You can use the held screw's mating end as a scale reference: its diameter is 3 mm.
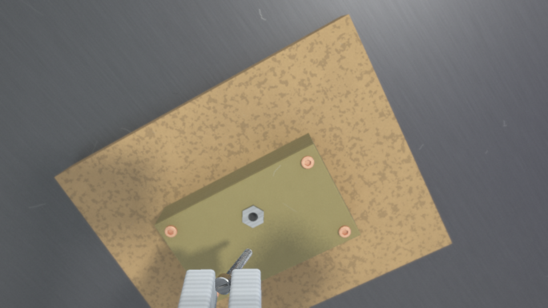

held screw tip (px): (248, 252)
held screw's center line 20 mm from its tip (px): (227, 279)
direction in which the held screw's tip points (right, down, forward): [0.28, -0.19, 0.94]
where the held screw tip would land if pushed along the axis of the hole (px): (251, 215)
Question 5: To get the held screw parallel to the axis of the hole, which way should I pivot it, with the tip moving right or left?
left
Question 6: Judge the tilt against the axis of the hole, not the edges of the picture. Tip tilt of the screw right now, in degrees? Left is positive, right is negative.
-17°
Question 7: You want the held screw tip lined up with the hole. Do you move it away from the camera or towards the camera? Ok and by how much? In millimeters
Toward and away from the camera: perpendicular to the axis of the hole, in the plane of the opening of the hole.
away, 0.7 mm
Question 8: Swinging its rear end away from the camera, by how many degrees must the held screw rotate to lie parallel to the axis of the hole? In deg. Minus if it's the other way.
4
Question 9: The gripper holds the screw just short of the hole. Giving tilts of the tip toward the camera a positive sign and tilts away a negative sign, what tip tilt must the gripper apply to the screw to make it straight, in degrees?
+4°
